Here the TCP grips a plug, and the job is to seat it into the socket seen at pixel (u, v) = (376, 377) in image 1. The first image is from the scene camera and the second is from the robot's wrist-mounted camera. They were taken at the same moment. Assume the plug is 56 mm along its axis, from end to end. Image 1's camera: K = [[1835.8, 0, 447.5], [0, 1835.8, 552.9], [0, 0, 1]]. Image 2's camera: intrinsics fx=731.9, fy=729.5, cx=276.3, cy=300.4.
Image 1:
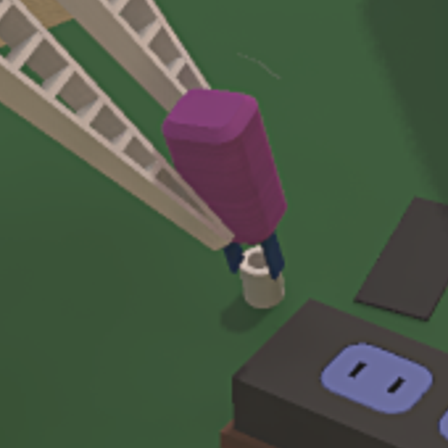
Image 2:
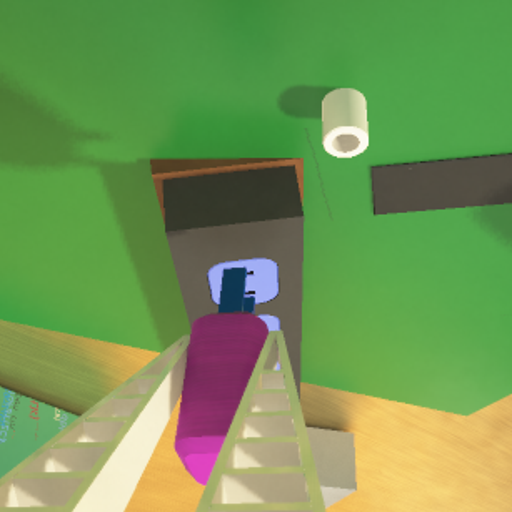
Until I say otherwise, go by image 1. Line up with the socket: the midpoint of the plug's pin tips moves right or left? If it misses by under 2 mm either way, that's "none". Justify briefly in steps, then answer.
Tip at x=258, y=270, socket at x=376, y=377
Gap along the axis ≈ 22.9 mm
Pushed straight in, it lands at x=260, y=333
Its miss has a component of 116.1 px left
Scale that way ≈ 3.52 px/mm
Offset = 116.1 / 3.52 = 33.0 mm
Final answer: Right
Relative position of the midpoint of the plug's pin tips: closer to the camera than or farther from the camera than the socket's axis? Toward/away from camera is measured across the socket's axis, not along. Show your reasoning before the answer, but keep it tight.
Image 1: tip at x=258, y=270, socket at x=376, y=377
Image 2: tip at x=239, y=283, socket at x=244, y=284
Let g be the gap along the axis, d the offset away from image 1's camera, and s the offset to the right in image 1
s ≈ -33.0 mm
In image 1 it looks 28.8 mm out along the axis: 0.75 g + 0.66 d + 0.03 s = 28.8
In image 2 it looks -0.3 mm out along the axis: 0.85 g - 0.27 d + 0.44 s = -0.3
Solving: g = 22.8 mm, d = 19.2 mm
Final answer: Farther
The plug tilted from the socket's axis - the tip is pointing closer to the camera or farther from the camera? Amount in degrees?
Farther, 4°
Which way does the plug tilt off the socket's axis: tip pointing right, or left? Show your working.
Tip at x=258, y=270
50 mm back along its center line: x=212, y=126
If it were straight, that would be at x=253, y=115
The difference has a component of 40.5 px left
At about 3.89 px/mm, that's 40.5 / 3.89 = 10.4 mm
Its rear end leans asin(10.4 / 50) = 12° that way, so its tip points right
Final answer: Right
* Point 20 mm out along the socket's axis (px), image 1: x=378, y=322
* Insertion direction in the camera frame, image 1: [-0.05, 0.69, 0.73]
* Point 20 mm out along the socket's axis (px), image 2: x=250, y=335
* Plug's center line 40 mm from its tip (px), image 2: x=226, y=409
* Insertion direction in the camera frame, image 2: [-0.12, -0.86, 0.50]
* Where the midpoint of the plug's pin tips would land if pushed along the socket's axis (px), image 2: x=232, y=217
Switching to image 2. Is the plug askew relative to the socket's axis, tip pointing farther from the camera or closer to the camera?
Farther
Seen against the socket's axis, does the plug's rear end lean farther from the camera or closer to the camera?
Closer
